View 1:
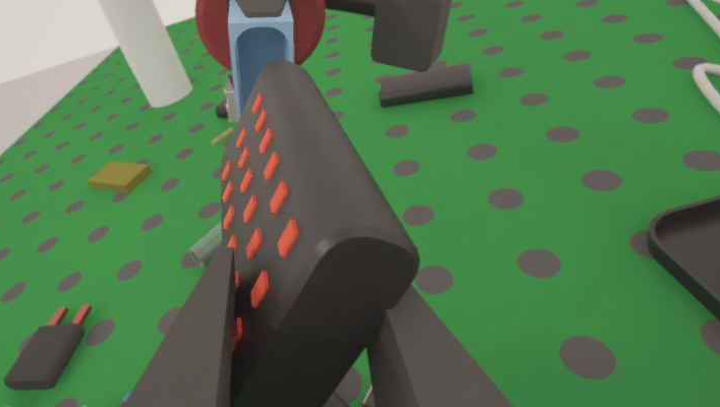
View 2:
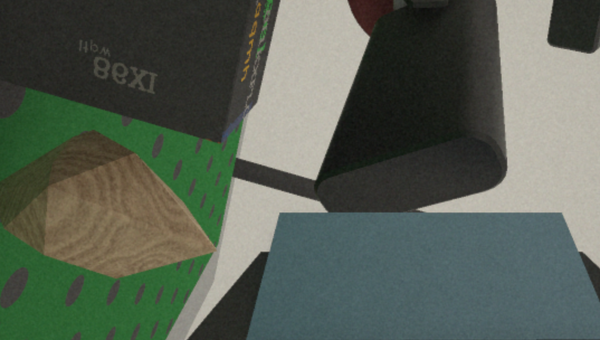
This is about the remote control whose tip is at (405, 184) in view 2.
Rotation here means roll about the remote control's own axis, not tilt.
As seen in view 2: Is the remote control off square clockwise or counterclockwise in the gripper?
counterclockwise
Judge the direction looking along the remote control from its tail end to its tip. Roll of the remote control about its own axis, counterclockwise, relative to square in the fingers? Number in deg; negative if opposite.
-24
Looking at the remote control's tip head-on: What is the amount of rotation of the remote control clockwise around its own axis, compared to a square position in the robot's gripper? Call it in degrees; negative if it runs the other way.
-24
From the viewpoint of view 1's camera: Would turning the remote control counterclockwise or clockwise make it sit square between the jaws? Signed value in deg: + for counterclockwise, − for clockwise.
24
